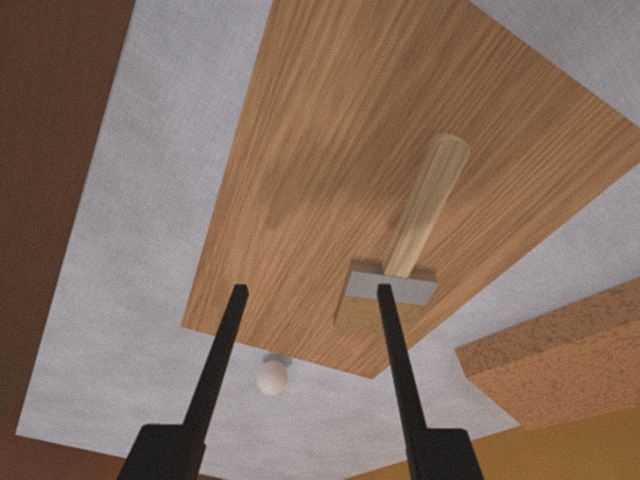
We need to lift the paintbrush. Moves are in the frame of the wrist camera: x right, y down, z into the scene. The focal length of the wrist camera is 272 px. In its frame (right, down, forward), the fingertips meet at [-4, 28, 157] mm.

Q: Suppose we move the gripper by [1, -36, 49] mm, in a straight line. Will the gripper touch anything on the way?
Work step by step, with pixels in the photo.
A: Path of the gripper's tip: [312, 287] to [315, 228]
Height above the table: 48 mm to -13 mm
After 49 mm, a finger hits the table at [375, 240].
Answer: Yes.
